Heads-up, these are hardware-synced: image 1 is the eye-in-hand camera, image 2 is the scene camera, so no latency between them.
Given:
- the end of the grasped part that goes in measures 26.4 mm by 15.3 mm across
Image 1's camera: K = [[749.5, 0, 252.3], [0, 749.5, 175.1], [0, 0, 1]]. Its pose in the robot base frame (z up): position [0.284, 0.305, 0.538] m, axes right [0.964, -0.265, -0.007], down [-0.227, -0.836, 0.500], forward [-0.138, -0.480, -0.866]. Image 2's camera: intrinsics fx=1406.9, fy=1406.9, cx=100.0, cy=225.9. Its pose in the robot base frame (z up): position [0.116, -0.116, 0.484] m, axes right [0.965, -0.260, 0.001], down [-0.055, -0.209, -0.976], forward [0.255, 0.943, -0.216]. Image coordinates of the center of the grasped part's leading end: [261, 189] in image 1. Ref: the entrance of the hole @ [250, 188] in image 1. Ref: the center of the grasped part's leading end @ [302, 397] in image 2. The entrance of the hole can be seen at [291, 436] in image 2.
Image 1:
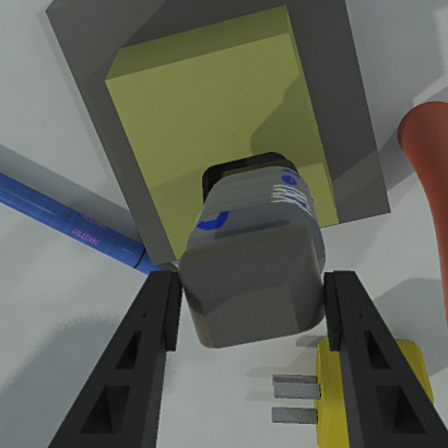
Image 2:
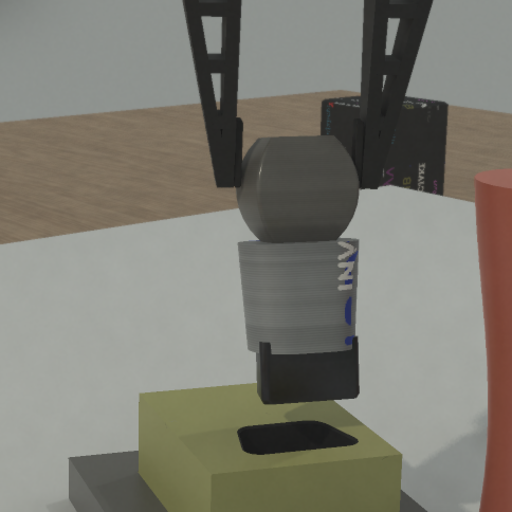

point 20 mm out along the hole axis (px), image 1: [249, 227]
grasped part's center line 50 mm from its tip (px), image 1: [254, 275]
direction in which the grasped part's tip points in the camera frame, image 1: [0.04, -0.34, 0.94]
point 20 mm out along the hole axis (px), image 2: [293, 361]
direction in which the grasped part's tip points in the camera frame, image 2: [0.03, 1.00, 0.04]
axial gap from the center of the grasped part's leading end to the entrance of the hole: 8.8 mm
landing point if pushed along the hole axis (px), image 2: [301, 429]
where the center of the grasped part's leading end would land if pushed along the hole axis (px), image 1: [261, 173]
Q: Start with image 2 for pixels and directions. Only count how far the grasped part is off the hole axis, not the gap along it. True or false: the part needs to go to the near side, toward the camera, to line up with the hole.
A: True
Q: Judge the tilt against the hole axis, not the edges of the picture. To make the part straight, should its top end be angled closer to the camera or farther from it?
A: It should be angled closer to the camera.
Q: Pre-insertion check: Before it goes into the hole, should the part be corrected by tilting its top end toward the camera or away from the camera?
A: Its top end should be tilted 10° toward the camera.
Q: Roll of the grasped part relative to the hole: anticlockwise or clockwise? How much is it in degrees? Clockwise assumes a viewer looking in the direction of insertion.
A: clockwise, 2 degrees
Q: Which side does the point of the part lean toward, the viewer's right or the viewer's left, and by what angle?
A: The viewer's right, 3°
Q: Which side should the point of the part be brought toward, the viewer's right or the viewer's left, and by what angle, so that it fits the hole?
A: The viewer's left, 3°
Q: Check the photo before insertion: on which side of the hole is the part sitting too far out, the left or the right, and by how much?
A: The right, 2.4 mm
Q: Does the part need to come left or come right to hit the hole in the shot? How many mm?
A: Left, 2.4 mm
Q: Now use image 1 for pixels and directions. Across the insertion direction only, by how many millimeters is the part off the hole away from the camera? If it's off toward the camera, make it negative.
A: -4.9 mm
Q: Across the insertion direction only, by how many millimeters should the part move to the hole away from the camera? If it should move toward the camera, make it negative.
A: +4.9 mm
